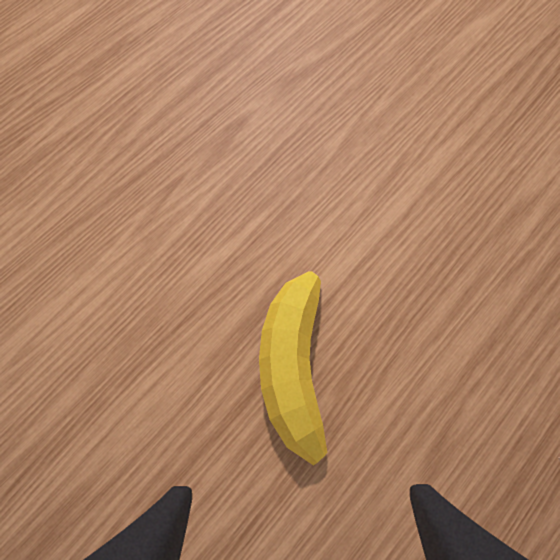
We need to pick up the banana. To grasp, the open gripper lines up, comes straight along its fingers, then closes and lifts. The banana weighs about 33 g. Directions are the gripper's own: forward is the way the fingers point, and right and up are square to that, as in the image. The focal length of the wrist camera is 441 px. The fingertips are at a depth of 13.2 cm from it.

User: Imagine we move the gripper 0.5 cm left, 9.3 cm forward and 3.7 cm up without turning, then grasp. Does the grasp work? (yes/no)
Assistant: no

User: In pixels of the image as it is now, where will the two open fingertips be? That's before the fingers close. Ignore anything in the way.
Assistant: [218, 288] and [353, 284]

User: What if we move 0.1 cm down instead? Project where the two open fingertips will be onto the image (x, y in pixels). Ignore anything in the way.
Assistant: [192, 496] and [409, 495]

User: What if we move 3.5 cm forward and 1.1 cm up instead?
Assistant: [210, 400] and [386, 397]

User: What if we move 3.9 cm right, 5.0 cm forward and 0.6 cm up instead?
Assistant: [314, 390] and [477, 388]

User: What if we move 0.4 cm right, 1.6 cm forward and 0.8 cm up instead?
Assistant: [211, 437] and [409, 435]

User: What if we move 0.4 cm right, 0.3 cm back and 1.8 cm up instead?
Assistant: [197, 448] and [428, 445]
